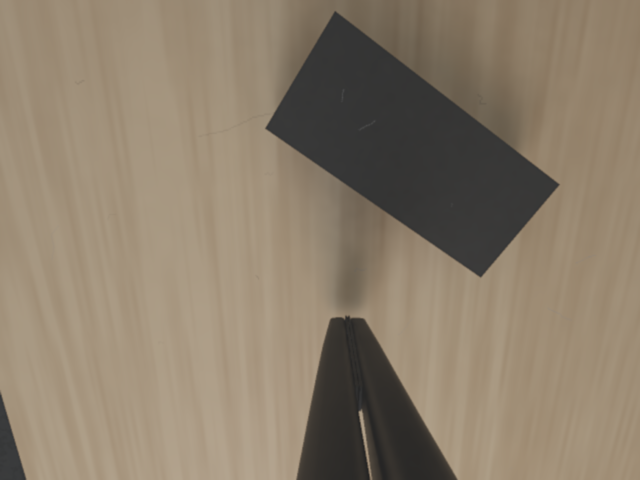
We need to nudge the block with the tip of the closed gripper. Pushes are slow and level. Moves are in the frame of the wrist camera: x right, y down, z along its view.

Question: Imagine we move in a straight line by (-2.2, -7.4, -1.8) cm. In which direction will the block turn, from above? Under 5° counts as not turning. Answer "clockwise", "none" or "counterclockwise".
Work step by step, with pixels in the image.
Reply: The push goes from (347, 324) to (281, 100).
In the image, it goes mostly up.
The center of mass is at (404, 157). Projected to the push's height, it's at (400, 158).
The push's line passes left of the center of mass.
Pushing up, left of the center of mass, turns it clockwise.
Answer: clockwise

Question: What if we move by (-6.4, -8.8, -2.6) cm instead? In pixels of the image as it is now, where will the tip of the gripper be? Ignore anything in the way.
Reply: (127, 36)

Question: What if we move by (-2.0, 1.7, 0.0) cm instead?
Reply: (293, 371)
